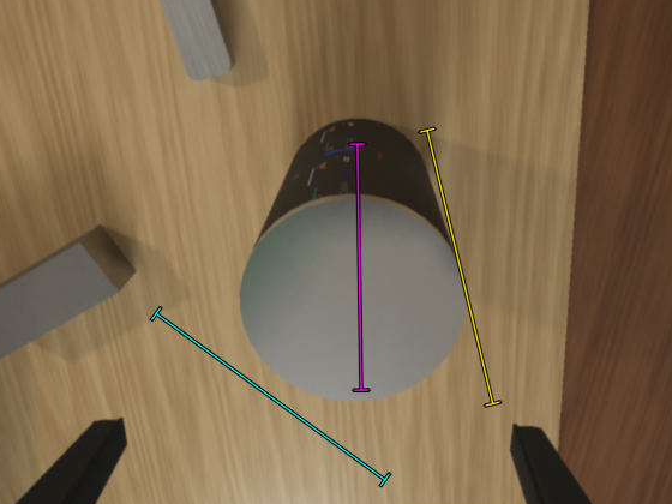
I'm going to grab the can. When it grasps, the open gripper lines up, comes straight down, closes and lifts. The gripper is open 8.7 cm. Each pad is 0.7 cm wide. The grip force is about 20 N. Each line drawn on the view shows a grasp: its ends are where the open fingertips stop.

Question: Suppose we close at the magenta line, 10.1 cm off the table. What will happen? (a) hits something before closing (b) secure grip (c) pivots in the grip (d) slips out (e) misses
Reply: b
